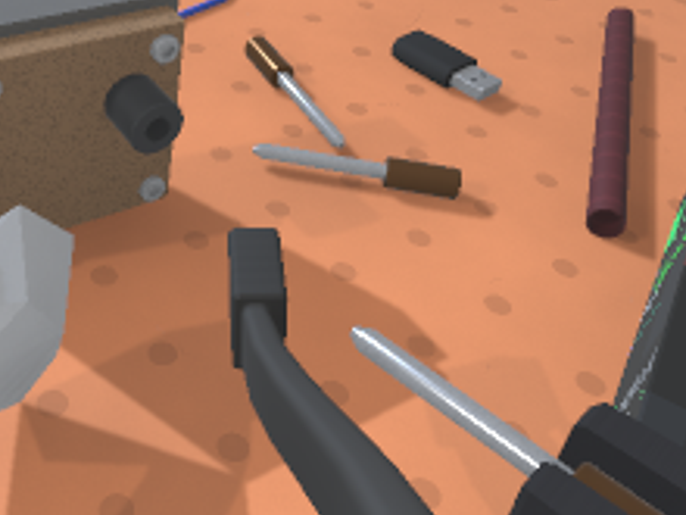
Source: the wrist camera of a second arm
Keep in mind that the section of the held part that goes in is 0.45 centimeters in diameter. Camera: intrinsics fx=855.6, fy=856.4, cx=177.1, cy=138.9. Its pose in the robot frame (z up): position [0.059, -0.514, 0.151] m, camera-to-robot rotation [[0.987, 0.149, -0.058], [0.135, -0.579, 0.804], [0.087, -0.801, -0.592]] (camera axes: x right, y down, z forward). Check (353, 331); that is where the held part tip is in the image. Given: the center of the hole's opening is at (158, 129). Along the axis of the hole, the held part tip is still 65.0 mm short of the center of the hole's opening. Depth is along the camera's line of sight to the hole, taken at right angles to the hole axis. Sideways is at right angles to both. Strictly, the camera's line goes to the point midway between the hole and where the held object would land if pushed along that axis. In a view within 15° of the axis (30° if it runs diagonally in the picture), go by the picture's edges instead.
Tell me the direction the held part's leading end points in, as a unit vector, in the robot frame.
[-0.77, 0.64, -0.05]

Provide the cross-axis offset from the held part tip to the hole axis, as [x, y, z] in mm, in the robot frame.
[-0.6, -0.5, -1.6]

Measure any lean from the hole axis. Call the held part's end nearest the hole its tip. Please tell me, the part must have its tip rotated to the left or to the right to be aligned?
To the right.

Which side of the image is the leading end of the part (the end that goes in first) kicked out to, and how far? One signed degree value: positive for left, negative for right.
11°
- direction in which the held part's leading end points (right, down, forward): [-0.68, -0.45, 0.59]
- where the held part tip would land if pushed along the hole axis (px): (161, 122)
